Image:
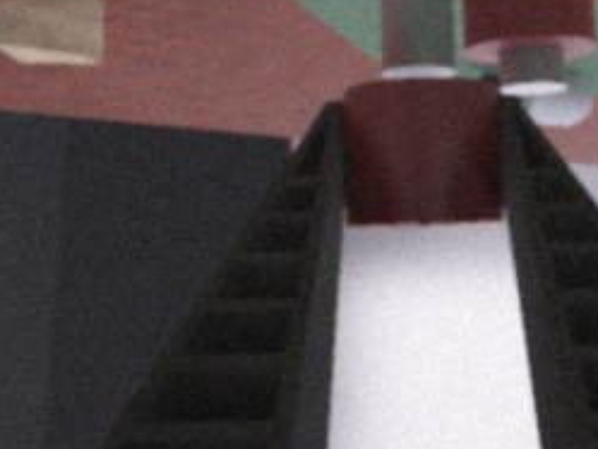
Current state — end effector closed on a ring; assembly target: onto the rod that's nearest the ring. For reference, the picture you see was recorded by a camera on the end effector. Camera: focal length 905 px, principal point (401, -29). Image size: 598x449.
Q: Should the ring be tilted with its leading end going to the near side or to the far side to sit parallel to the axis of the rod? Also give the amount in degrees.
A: 0°

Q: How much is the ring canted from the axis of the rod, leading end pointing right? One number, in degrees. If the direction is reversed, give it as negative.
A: 0

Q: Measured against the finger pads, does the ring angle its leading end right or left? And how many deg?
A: 0°

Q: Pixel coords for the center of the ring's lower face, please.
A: (420, 89)

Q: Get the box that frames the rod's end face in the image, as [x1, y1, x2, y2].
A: [381, 66, 455, 80]

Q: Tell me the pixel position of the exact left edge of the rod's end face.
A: (381, 74)

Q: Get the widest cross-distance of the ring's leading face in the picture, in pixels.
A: 152

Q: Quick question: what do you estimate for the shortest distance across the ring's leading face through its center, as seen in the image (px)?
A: 25

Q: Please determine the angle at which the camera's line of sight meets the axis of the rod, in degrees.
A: 80

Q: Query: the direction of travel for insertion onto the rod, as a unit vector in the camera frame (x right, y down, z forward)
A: [-0.03, -0.96, 0.29]

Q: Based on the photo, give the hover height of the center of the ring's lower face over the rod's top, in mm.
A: 2.5

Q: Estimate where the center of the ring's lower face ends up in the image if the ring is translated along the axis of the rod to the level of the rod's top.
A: (419, 73)

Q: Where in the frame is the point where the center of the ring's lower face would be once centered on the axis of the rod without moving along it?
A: (419, 89)
